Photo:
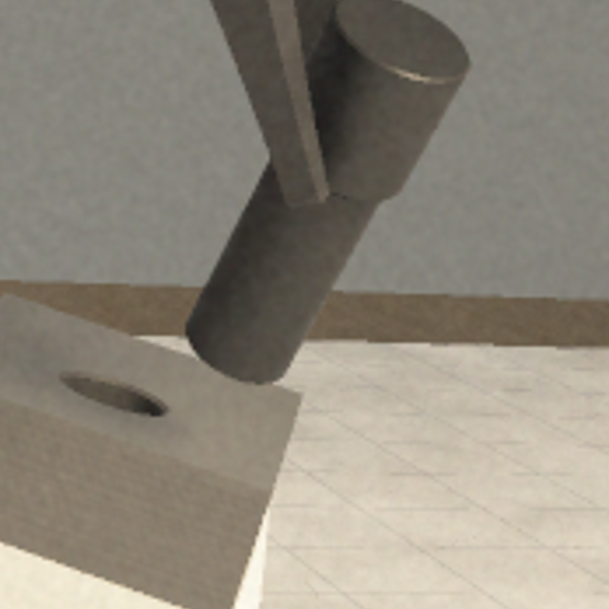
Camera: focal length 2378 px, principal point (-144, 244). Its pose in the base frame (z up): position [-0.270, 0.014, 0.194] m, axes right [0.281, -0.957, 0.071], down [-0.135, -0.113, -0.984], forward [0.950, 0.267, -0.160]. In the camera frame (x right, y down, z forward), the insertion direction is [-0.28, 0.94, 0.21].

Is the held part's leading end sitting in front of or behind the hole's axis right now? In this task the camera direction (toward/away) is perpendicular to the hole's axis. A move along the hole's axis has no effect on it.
In front
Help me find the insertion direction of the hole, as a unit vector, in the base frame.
[-0.01, 0.22, -0.98]
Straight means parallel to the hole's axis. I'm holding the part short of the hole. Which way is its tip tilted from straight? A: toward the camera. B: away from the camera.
B
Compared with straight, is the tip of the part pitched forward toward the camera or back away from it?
The tip is pitched back away from the camera.
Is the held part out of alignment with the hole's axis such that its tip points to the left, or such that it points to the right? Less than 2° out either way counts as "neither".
Left
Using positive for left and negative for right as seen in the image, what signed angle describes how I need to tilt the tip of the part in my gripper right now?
-7°
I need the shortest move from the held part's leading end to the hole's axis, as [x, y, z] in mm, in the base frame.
[24.8, 19.8, 4.2]
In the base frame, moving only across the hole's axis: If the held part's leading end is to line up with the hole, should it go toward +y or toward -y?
+y
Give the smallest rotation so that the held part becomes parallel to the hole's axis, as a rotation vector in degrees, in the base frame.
[-9, 22, 5]
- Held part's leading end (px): (237, 345)
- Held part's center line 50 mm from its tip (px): (358, 117)
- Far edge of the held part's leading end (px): (248, 316)
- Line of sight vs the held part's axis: 55°
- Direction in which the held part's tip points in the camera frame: [-0.29, 0.75, 0.59]
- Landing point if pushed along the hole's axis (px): (199, 458)
